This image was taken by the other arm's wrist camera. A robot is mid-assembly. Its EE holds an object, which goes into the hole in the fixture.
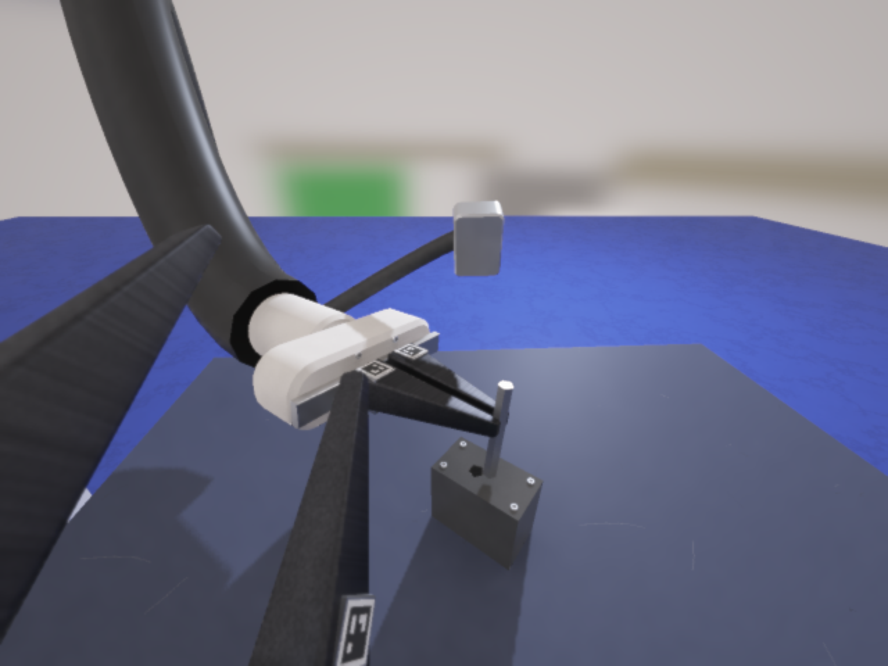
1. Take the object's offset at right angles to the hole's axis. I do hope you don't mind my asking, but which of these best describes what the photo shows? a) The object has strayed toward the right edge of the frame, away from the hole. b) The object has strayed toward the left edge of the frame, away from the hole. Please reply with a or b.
a

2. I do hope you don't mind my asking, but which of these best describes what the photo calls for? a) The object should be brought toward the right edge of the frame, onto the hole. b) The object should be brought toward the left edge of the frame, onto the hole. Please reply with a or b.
b

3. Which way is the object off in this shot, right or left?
It's off to the right.

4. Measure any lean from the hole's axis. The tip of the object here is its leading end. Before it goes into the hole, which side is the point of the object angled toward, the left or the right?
It's angled toward the left.

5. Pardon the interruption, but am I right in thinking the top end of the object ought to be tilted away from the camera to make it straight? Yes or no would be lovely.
No

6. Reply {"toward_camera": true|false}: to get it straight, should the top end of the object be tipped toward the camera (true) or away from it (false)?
{"toward_camera": true}

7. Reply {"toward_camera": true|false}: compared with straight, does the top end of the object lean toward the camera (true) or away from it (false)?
{"toward_camera": false}

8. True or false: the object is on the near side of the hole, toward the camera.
True
